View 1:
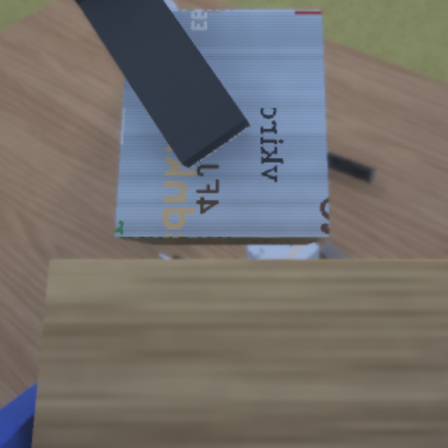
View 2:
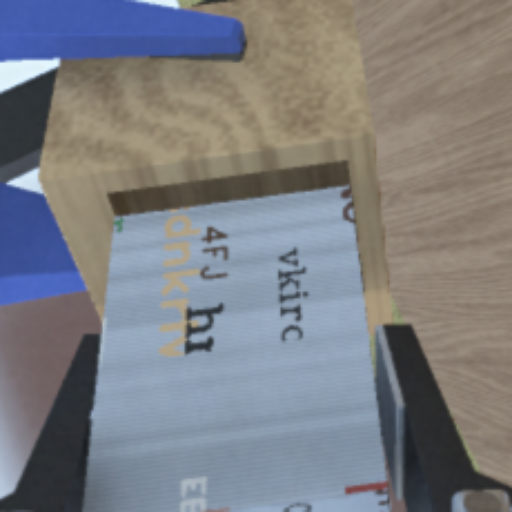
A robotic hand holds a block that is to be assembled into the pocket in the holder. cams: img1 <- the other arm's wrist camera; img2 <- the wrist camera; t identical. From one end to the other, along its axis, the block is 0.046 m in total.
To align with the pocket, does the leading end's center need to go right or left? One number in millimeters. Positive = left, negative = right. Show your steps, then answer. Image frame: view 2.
Leading end at (249, 266), pocket at (245, 245)
Gap along the axis ≈ 4.0 mm
Pushed straight in, it lands at (248, 246)
Its miss has a component of 3.7 px right
Scale that way ≈ 5.51 px/mm
Offset = 3.7 / 5.51 = 0.7 mm
=> +0.7
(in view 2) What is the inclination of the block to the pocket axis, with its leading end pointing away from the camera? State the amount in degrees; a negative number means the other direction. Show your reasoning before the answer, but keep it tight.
Leading end at (249, 266)
30 mm back along its center line: (253, 446)
If it were straight, that would be at (254, 446)
The difference has a component of 0.0 px farther from the camera
At about 2.99 px/mm, that's 0.0 / 2.99 = 0.0 mm
Its tail end leans asin(0.0 / 30) = 0° that way
=> 0
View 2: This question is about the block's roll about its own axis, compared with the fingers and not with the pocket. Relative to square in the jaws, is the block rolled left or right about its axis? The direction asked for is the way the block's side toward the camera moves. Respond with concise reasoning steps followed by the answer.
Across its leading end, its midline runs from (139, 281) to (358, 251)
Square in the fingers, that would run from (137, 272) to (358, 260)
So it's rolled about 8° left
=> Left
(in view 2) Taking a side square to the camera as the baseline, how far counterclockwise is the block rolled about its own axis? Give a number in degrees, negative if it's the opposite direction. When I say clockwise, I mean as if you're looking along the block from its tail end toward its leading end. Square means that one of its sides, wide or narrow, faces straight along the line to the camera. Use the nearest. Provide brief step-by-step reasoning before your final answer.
Across its leading end, its midline runs from (139, 281) to (358, 251)
Square to the camera, that would run from (137, 273) to (358, 259)
So it's rolled about 7° counterclockwise
=> +7
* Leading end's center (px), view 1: (227, 242)
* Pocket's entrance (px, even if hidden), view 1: (225, 260)
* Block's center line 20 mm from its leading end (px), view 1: (228, 153)
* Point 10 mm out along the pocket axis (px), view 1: (226, 214)
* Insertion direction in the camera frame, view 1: [0.00, 0.97, -0.24]
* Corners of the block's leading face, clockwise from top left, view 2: (114, 216), (349, 184), (365, 309), (161, 337)
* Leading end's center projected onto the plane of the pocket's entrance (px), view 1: (227, 260)
